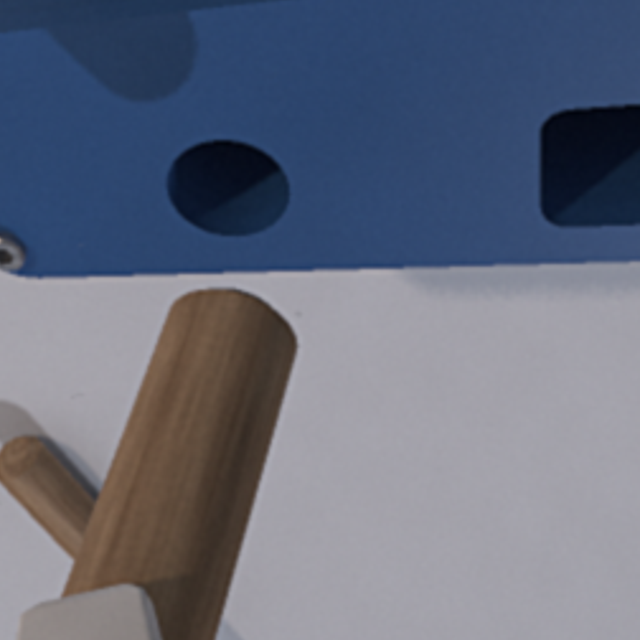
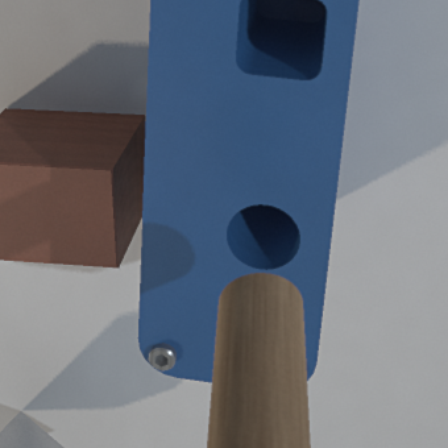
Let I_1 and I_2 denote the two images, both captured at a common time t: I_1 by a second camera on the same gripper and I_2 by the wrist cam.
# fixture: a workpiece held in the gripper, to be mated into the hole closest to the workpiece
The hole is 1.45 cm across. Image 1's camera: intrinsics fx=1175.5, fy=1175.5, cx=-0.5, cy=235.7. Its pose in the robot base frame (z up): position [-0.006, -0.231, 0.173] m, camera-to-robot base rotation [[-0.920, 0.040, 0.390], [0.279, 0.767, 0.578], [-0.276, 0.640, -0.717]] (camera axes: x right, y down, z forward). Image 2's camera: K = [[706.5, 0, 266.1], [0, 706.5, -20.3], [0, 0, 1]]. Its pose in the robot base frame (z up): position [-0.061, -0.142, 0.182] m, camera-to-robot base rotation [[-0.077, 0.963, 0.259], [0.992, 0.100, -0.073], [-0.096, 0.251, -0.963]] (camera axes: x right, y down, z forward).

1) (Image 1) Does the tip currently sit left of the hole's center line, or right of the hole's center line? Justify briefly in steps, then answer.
Tip at [236, 319], hole at [227, 189]
Gap along the axis ≈ 20.7 mm
Pushed straight in, it lands at [259, 197]
Its miss has a component of 33.0 px right
Scale that way ≈ 8.64 px/mm
Offset = 33.0 / 8.64 = 3.8 mm
=> Right

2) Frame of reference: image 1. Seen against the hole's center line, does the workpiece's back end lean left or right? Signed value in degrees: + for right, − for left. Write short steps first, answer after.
Tip at [236, 319]
30 mm back along its center line: [152, 571]
If it were straight, that would be at [190, 558]
The difference has a component of 34.1 px left
At about 11.56 px/mm, that's 34.1 / 11.56 = 2.9 mm
Its back end leans asin(2.9 / 30) = 6° that way, so its tip points right
=> -6

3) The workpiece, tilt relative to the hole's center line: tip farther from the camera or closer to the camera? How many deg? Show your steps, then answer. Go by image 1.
Tip at [236, 319]
30 mm back along its center line: [152, 571]
If it were straight, that would be at [190, 558]
The difference has a component of 26.8 px farther from the camera
At about 6.41 px/mm, that's 26.8 / 6.41 = 4.2 mm
Its back end leans asin(4.2 / 30) = 8° that way, so its tip points closer to the camera
=> 8° closer
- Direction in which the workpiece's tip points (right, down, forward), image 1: [0.37, -0.71, 0.59]
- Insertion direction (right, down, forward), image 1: [0.28, -0.64, 0.72]
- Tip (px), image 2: [260, 295]
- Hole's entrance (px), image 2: [263, 237]
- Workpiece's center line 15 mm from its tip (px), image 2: [259, 378]
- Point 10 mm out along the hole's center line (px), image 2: [257, 270]
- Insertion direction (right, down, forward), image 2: [0.10, -0.25, 0.96]
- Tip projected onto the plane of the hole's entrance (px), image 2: [272, 222]
